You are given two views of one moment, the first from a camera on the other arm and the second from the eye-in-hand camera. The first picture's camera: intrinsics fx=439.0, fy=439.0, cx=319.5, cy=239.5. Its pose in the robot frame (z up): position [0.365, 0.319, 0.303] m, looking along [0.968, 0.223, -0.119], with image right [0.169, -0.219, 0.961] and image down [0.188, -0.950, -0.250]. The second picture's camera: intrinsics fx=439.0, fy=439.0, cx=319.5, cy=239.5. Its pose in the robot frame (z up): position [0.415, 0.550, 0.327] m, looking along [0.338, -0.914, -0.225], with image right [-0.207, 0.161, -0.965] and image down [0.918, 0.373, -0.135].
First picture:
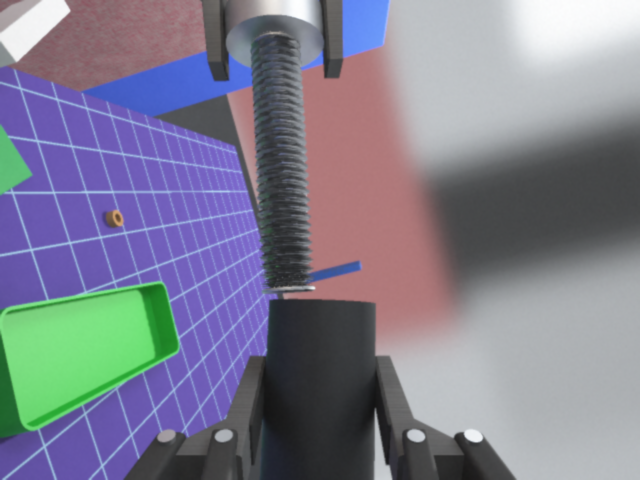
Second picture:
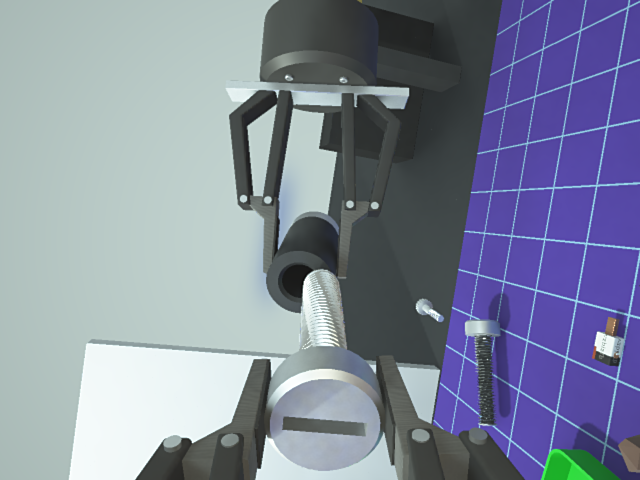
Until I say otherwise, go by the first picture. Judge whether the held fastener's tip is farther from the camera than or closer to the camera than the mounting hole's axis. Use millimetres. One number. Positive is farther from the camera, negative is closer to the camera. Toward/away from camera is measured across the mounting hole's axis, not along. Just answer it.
0

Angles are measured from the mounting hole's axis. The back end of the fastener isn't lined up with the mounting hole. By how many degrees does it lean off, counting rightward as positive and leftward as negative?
-5.5°

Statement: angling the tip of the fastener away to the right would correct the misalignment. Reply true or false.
false

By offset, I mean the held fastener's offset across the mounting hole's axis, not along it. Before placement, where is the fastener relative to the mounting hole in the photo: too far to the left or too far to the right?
It's too far to the left.

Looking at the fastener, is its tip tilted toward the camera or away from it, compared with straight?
away

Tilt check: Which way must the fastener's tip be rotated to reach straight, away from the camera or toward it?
The tip must be rotated 2.3° toward the camera.
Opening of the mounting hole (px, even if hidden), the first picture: (322, 302)
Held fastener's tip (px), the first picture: (288, 292)
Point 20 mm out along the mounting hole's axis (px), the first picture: (324, 247)
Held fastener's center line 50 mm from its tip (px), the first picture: (281, 158)
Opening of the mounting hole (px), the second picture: (299, 282)
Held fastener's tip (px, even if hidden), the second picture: (321, 285)
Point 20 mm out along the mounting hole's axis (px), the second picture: (294, 299)
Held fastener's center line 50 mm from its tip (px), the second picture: (322, 329)
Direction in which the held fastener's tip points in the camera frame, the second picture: [-0.01, -0.29, 0.96]
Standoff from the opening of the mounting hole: 3 mm
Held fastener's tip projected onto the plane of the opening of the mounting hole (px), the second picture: (321, 283)
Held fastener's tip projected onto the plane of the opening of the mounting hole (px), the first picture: (287, 300)

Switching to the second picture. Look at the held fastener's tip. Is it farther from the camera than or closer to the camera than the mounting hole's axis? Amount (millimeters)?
Closer, 3 mm

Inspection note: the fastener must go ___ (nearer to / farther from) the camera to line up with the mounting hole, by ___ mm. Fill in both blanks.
Farther from, 3 mm

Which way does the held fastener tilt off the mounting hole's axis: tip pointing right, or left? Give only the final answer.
Left
